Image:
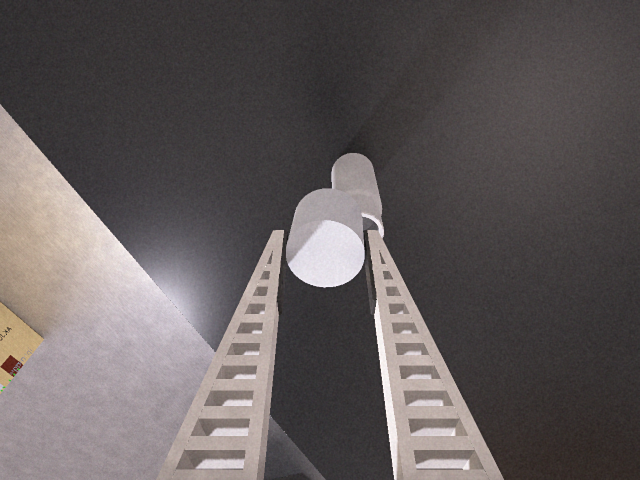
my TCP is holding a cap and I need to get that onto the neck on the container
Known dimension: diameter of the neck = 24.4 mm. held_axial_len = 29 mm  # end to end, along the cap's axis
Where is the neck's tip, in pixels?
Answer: (359, 233)

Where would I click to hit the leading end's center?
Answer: (328, 219)

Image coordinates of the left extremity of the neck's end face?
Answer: (336, 235)

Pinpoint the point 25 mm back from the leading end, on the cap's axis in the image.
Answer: (325, 249)

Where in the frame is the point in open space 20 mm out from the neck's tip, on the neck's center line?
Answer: (362, 257)

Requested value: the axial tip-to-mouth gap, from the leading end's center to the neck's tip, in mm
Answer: 17.8 mm

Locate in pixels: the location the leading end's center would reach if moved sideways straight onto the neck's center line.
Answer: (361, 254)

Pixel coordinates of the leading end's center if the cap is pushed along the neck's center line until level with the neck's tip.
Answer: (328, 200)

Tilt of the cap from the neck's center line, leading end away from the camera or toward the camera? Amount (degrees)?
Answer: away, 3°

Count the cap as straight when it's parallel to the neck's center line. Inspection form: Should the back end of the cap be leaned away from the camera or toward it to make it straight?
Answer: The back end should be leaned 3° away from the camera.

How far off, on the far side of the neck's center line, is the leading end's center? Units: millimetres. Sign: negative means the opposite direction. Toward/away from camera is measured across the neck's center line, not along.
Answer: -19.6
